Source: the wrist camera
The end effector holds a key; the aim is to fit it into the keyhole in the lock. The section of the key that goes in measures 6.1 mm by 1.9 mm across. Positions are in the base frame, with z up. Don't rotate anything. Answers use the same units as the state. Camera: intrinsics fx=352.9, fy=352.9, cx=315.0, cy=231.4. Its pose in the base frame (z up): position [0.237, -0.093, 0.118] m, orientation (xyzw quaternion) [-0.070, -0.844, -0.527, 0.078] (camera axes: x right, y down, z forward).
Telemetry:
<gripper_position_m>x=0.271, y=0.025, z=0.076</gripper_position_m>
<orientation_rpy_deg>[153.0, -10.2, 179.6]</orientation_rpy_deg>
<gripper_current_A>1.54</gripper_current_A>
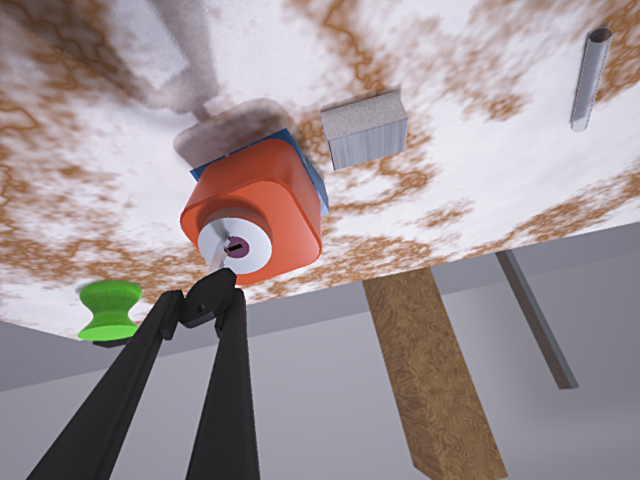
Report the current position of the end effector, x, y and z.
x=0.271, y=0.025, z=0.076
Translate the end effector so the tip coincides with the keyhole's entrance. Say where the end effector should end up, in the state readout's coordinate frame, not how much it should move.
x=0.269, y=0.030, z=0.079
